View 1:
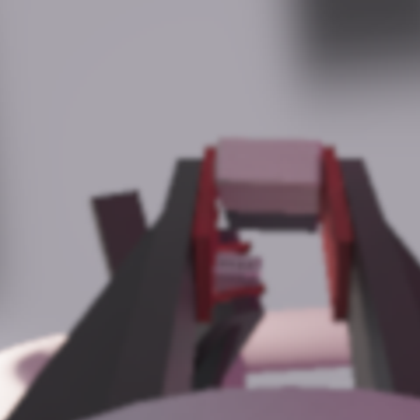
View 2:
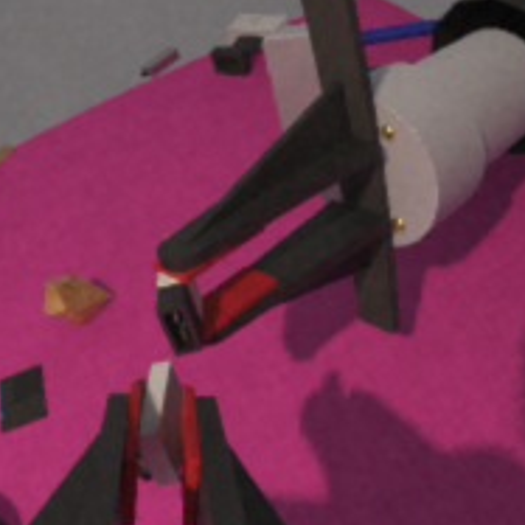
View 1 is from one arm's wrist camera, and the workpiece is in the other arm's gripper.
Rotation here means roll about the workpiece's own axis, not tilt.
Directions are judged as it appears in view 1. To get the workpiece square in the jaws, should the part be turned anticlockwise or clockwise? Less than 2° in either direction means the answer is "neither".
anticlockwise
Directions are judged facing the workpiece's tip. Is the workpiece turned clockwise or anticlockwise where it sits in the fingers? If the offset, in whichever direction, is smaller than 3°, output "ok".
clockwise
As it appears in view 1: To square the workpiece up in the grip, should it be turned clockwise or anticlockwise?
anticlockwise
